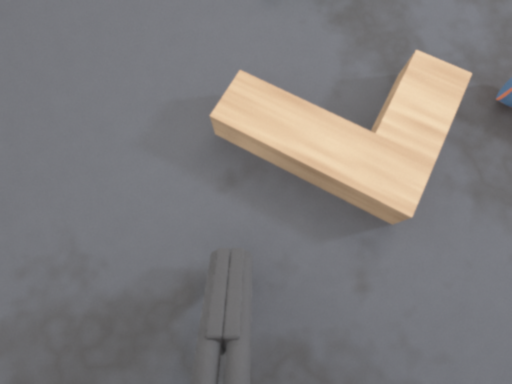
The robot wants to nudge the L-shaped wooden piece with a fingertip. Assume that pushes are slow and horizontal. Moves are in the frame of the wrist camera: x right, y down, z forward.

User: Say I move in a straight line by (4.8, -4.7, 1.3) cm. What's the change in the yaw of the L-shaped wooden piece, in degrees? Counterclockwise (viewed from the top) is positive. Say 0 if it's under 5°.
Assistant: 0

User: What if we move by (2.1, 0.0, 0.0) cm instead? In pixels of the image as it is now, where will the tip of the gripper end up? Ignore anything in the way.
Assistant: (285, 257)

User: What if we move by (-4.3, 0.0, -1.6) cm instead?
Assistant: (97, 267)

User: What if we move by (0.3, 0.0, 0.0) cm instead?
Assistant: (239, 257)
